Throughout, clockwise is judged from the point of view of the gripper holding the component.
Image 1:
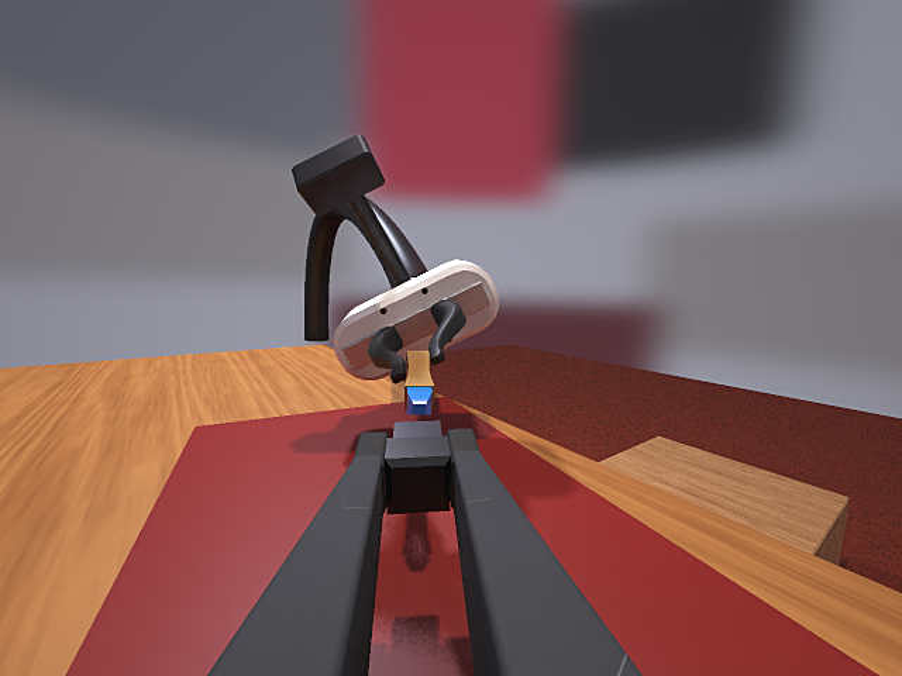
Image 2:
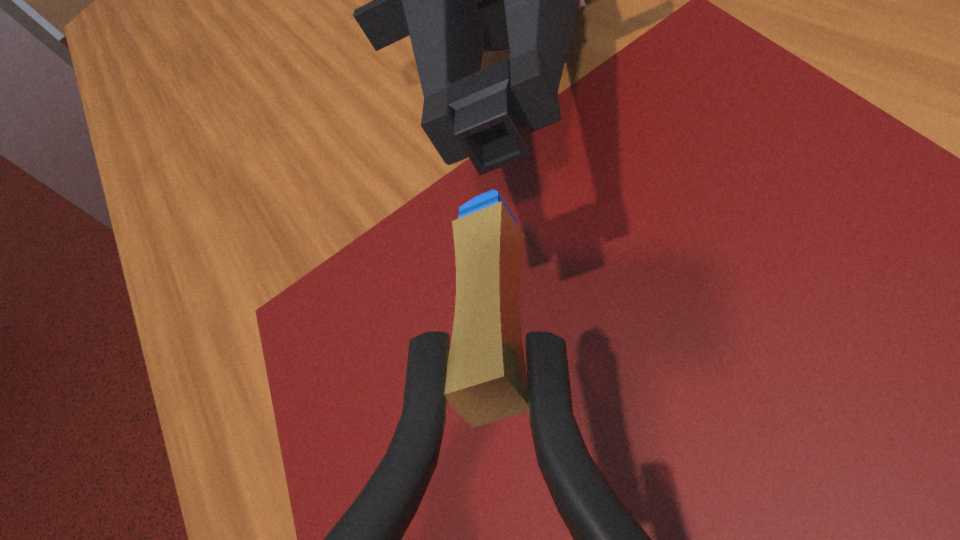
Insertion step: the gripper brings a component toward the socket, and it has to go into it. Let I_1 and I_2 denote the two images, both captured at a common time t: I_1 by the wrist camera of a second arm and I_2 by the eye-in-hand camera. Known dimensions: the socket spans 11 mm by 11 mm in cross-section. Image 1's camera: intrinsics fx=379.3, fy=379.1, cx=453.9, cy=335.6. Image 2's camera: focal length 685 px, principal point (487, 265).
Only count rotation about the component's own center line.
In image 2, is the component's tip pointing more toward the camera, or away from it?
away
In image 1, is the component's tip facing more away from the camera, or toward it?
toward
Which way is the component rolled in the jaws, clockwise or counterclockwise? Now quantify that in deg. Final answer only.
28 degrees counterclockwise
